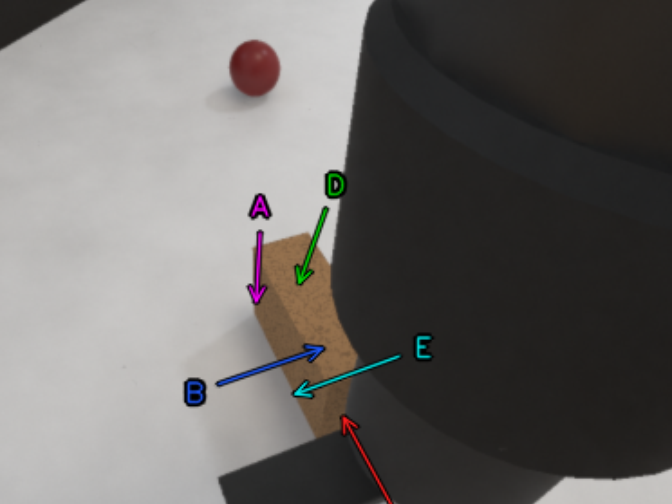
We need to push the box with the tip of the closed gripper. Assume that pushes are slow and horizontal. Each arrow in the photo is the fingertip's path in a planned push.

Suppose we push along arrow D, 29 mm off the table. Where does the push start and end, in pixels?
From (325, 208) to (299, 282)

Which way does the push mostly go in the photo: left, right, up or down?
down

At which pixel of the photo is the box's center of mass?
(313, 333)

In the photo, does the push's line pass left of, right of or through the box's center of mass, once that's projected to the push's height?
Left of it

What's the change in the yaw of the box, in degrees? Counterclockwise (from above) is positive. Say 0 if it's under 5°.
11
